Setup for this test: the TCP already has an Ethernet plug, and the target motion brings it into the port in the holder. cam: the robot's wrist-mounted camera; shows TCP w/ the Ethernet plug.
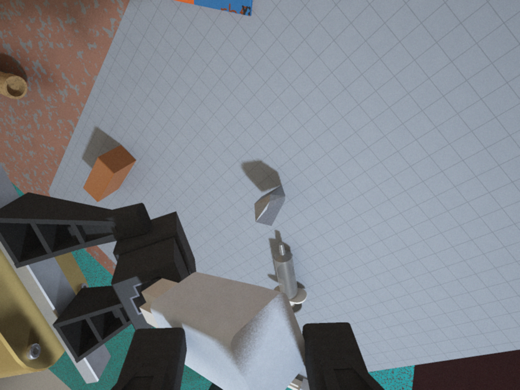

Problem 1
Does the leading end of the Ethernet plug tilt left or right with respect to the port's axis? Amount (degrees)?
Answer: Left, 25°
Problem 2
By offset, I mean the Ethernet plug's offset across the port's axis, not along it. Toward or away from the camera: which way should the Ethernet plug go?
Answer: Away from the camera
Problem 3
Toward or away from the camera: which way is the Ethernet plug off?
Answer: Toward the camera
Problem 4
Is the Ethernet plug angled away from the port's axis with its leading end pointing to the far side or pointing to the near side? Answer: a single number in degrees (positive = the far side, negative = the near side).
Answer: 24
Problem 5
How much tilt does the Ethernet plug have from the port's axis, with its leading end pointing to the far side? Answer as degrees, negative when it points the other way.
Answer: 24
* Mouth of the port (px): (154, 298)
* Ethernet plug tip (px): (160, 302)
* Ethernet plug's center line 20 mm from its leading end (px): (197, 318)
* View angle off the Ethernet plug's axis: 28°
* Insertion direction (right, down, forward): [-0.23, -0.31, 0.92]
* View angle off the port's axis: 35°
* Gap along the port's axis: 4.3 mm
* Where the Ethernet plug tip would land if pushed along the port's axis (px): (160, 293)
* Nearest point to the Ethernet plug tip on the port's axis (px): (154, 307)
